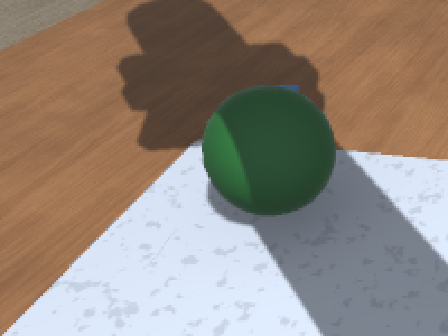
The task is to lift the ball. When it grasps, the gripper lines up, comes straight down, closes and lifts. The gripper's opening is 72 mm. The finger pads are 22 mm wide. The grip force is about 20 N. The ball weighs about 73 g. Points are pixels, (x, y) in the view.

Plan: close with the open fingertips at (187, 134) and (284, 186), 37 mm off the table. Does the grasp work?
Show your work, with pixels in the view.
Way in: clear.
The fingers overlap it by 22 mm from their tips.
Width at the pads: 55 mm
Once gripped, the pads press on it about 20° from head-on.
Weight: about 73 g
Center of mass: (270, 150), 19 mm horizontally from the middle of where it's gripped
The pads can hold that.
Answer: Yes
